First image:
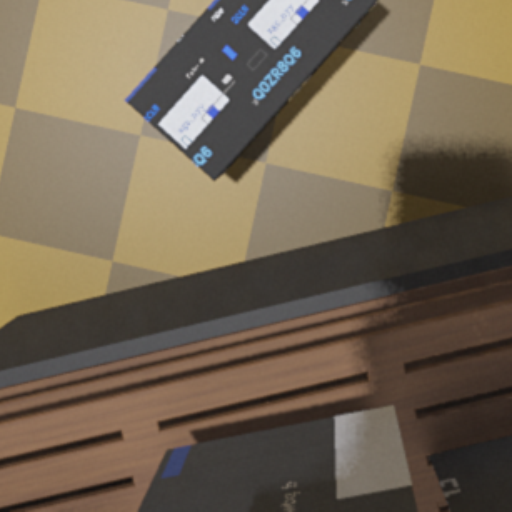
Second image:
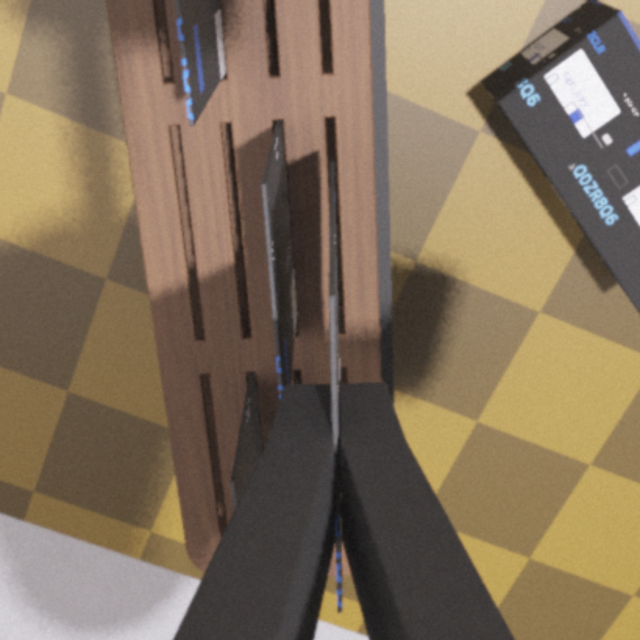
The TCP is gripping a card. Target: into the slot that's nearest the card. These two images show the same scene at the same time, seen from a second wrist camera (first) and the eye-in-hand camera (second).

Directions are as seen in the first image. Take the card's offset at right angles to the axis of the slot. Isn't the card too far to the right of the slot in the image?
Yes
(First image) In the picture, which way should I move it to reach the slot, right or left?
left
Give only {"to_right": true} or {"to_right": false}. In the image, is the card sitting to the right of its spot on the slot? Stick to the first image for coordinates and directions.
{"to_right": true}
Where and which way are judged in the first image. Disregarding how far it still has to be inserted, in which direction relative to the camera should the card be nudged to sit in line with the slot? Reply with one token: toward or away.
away
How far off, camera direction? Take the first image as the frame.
1 mm too close to the camera.
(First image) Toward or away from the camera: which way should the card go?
Away from the camera
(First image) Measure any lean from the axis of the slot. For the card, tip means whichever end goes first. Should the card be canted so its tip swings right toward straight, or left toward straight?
Left
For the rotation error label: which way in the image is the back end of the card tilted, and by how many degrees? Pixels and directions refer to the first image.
Left, 2°
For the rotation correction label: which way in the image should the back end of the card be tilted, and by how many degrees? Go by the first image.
Right, 2°
